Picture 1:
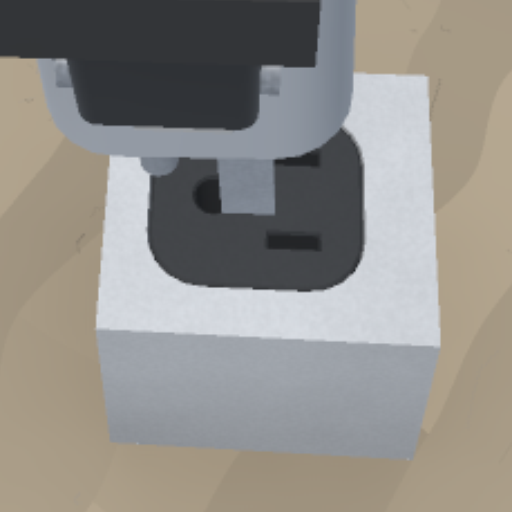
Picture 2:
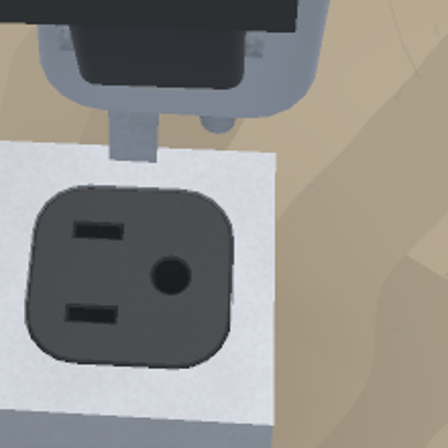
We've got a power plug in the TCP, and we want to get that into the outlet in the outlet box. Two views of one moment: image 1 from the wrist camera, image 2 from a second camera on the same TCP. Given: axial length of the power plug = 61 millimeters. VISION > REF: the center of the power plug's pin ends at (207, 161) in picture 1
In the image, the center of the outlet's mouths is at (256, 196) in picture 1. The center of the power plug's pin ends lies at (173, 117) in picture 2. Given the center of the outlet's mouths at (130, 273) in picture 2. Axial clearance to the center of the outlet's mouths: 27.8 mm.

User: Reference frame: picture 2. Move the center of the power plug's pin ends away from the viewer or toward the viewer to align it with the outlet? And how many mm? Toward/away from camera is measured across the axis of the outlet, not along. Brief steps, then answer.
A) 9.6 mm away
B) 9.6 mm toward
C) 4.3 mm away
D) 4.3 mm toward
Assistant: Picture 2: lower end at (173, 117), outlet at (130, 273)
Picture 1: lower end at (207, 161), outlet at (256, 196)
Let g be the gap along the axis, d the offset away from picture 2's camera, and s the offset to the right in picture 2
s ≈ 7.3 mm
In picture 2 it looks 19.6 mm out along the axis: 0.4 g + 0.91 d - 0.04 s = 19.6
In picture 1 it looks 3.9 mm out along the axis: 0.47 g - 0.88 d - 0.11 s = 3.9
Solving: g = 27.9 mm, d = 9.6 mm
Answer: B
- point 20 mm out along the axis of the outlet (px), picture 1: (259, 122)
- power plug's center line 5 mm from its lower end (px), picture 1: (205, 140)
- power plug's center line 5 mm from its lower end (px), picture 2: (174, 98)
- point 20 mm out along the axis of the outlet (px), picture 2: (124, 211)
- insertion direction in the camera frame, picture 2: [0.05, 0.63, 0.77]
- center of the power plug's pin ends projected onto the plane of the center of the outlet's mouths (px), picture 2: (176, 209)
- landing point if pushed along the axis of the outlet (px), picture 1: (208, 263)
